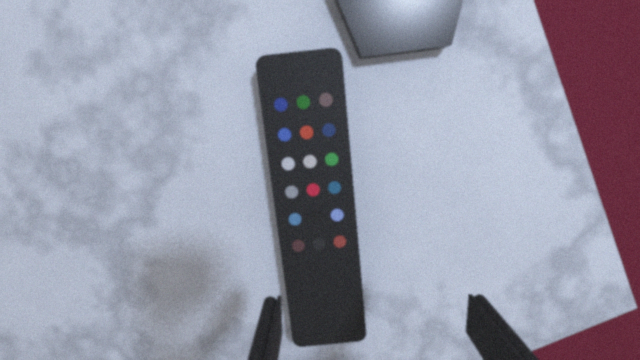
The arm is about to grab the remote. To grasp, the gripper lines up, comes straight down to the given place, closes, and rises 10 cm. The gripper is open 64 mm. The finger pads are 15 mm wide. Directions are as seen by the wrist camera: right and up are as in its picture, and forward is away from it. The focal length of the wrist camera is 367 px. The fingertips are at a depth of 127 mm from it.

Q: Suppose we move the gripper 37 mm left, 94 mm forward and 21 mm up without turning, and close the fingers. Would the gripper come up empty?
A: Yes.

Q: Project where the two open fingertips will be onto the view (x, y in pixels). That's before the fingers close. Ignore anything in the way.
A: (236, 223) and (343, 222)

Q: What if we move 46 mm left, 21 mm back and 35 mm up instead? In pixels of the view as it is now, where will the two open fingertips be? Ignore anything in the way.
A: (116, 221) and (337, 219)
